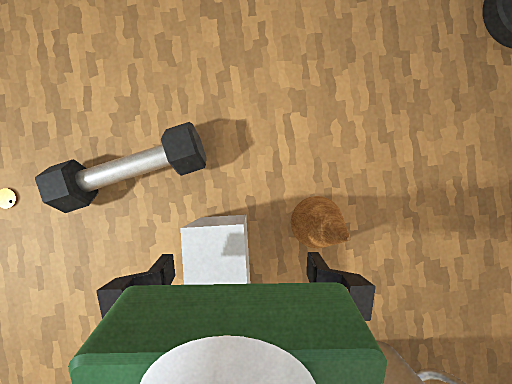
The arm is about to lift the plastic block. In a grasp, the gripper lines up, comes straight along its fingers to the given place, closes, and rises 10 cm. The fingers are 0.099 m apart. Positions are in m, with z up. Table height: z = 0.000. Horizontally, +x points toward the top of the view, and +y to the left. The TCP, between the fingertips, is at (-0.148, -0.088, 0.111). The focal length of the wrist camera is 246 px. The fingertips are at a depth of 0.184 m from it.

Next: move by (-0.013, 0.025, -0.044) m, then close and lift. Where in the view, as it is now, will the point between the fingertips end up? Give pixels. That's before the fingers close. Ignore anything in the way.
(215, 263)

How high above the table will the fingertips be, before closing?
0.067 m

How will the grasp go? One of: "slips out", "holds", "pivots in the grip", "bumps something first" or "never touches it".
holds
